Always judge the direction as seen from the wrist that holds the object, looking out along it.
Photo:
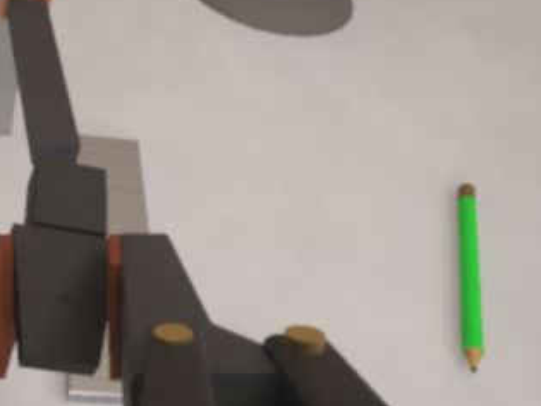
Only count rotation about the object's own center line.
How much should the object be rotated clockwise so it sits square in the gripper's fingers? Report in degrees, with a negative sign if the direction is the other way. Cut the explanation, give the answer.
-17
